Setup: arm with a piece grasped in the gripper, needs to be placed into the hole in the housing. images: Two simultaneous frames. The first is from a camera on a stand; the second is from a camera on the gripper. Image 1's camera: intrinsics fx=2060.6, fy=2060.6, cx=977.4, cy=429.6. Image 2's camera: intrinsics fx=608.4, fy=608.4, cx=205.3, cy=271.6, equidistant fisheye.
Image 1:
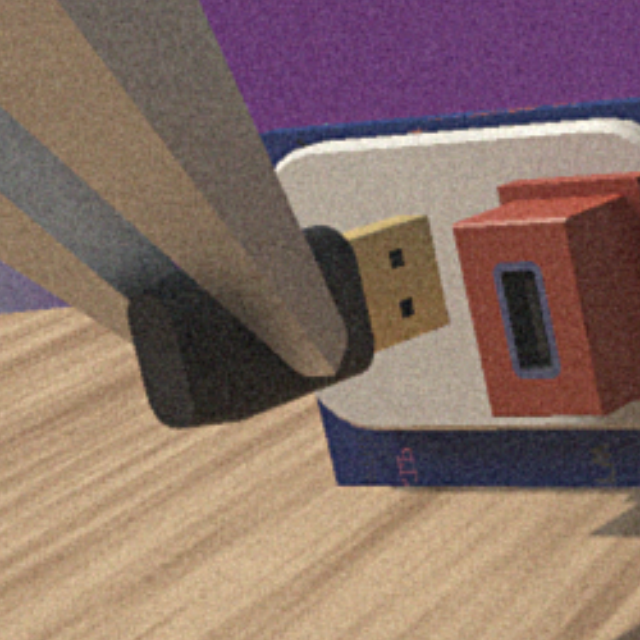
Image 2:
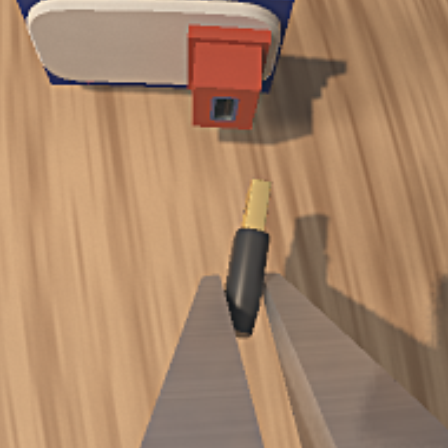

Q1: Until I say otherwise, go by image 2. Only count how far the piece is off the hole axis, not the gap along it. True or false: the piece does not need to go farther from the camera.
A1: False

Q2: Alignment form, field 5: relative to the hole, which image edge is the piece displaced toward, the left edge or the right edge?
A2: Right edge

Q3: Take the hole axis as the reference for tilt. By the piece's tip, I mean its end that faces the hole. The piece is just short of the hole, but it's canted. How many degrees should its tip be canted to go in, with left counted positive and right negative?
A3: +7°

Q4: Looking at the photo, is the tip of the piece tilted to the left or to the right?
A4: To the right.
